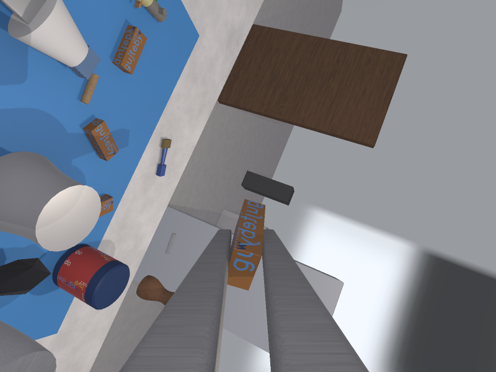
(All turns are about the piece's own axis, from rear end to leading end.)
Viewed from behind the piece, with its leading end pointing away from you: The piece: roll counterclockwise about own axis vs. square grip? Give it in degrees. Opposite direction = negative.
-16
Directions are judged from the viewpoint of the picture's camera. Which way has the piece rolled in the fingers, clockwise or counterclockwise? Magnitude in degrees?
Clockwise, 16°
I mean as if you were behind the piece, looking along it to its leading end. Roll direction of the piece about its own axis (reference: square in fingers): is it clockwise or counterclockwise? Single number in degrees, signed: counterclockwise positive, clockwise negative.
-16
